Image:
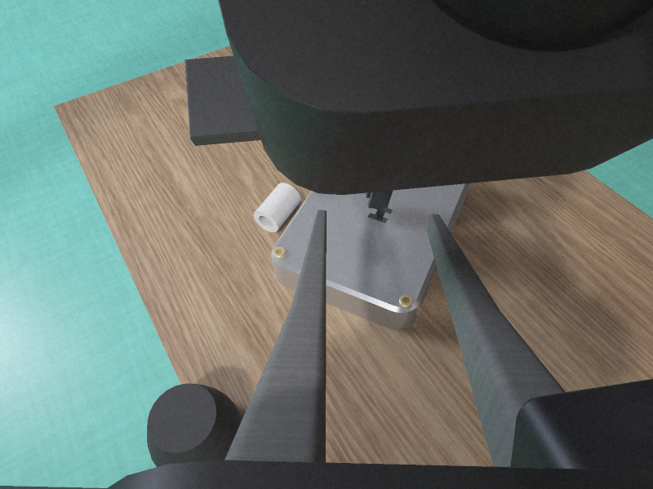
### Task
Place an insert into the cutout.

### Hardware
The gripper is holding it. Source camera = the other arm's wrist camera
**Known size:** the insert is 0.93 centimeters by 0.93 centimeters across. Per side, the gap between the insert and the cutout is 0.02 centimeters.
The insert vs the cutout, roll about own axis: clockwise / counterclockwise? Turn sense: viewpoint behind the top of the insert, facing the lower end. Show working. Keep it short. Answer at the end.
Across its lower end, its midline runs from [367, 201] to [385, 201]
Matched to the cutout, that would run from [367, 197] to [385, 204]
So it's rolled about 31° counterclockwise
Answer: counterclockwise
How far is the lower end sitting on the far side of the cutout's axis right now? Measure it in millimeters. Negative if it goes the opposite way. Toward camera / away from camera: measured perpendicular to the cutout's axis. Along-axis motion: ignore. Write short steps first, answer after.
Lower end at [376, 201], cutout at [380, 213]
Gap along the axis ≈ 7.9 mm
Pushed straight in, it lands at [375, 211]
Its miss has a component of 1.1 px away from the camera
Scale that way ≈ 1.51 px/mm
Offset = 1.1 / 1.51 = 0.7 mm
Answer: 0.7
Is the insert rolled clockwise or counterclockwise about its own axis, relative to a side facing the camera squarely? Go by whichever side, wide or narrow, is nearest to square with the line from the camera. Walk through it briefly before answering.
Across its lower end, its midline runs from [367, 201] to [385, 201]
Square to the camera, that would run from [367, 198] to [385, 203]
So it's rolled about 22° counterclockwise
Answer: counterclockwise
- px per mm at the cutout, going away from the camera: 1.5
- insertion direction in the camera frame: [0.02, 0.60, 0.80]
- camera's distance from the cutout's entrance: 23.8 cm
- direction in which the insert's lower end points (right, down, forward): [-0.11, 0.60, 0.79]
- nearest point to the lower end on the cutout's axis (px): [381, 202]
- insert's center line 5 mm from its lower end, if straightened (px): [377, 194]
